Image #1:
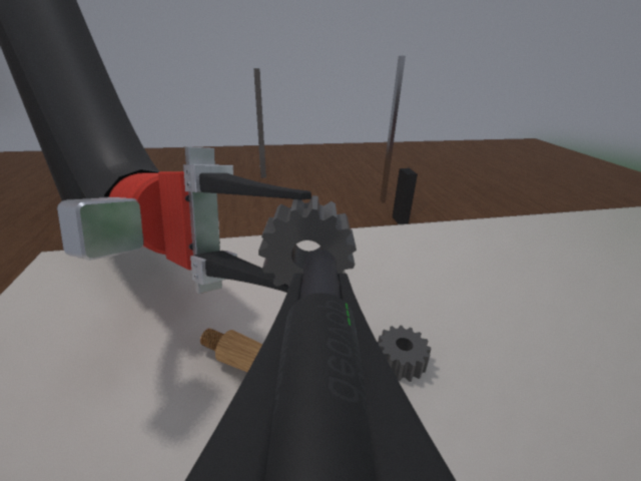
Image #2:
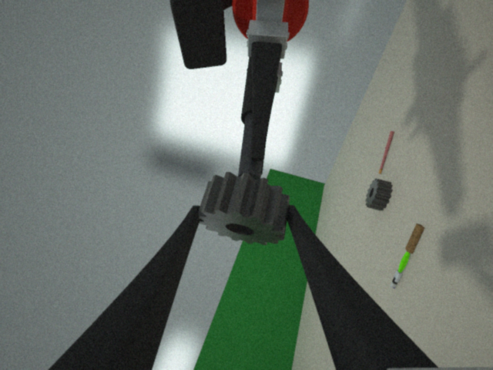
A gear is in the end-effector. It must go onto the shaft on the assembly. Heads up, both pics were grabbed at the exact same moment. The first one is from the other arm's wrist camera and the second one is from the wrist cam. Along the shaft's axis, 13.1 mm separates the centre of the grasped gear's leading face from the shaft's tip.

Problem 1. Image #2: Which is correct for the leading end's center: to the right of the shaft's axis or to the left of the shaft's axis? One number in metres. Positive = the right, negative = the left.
0.0004
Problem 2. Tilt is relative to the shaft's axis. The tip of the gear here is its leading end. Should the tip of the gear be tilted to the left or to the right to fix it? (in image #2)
The tip should be tilted to the left.
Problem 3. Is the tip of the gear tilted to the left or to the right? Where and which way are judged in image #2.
The tip is tilted to the right.
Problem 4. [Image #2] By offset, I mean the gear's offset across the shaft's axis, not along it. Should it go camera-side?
No.
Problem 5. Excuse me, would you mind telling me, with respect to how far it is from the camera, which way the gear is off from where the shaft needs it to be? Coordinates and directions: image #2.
Too near the camera
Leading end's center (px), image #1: (307, 255)
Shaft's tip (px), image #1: (320, 264)
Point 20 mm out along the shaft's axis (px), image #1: (320, 249)
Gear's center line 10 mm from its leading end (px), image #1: (308, 245)
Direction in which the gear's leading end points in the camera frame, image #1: [0.00, 0.41, -0.91]
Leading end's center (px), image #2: (248, 194)
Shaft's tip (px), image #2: (249, 178)
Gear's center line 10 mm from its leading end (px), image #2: (244, 212)
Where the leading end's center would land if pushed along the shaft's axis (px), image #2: (250, 173)
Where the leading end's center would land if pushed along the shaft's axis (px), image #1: (306, 266)
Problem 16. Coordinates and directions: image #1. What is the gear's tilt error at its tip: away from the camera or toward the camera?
The tip is off by 7.5° away from the camera.
